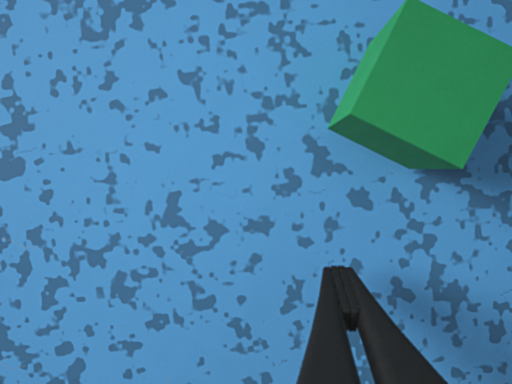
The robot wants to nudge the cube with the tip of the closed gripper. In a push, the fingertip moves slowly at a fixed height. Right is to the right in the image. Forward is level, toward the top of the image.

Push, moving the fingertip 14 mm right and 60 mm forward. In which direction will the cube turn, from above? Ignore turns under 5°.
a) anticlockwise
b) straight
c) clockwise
c

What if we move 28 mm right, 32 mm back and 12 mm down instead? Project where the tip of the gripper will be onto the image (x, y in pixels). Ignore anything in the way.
(406, 350)

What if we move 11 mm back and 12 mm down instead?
(328, 295)
